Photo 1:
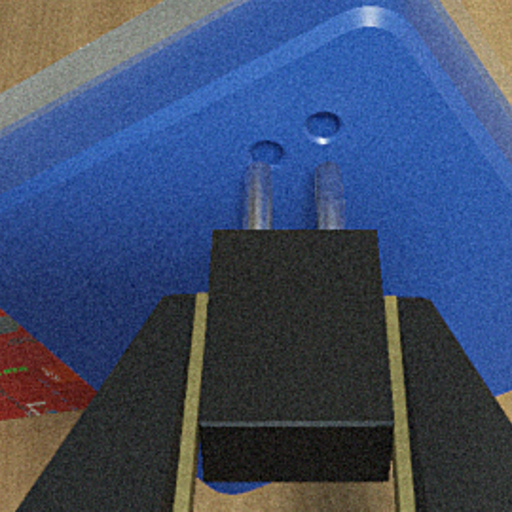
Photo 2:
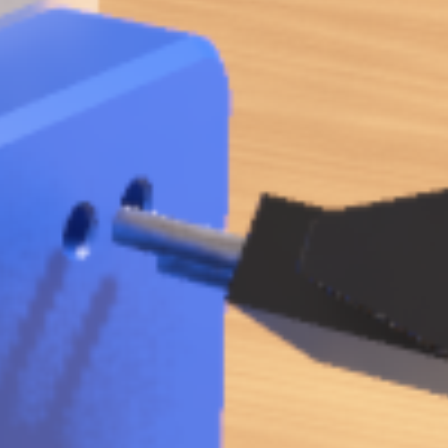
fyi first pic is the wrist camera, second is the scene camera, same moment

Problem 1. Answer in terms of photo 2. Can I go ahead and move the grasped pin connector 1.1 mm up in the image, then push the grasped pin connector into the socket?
No. Twist the grasped pin connector 33° counterclockwise, as seen from its tail end. Then make that move, and slide it straight in.

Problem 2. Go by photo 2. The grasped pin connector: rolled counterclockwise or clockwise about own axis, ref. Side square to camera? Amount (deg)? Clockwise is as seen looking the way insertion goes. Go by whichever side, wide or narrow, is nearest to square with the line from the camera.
10° clockwise
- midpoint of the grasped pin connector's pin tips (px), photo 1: x=293, y=171
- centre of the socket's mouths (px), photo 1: x=294, y=142
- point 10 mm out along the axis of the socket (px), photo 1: x=294, y=200
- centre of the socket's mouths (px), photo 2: x=108, y=218
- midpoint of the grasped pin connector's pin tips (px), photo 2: x=144, y=240
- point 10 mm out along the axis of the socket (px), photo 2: x=212, y=242
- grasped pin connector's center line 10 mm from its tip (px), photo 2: x=250, y=268
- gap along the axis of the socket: 4.0 mm
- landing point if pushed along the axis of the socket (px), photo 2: x=103, y=230
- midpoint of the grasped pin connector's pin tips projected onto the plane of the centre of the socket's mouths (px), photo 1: x=293, y=149
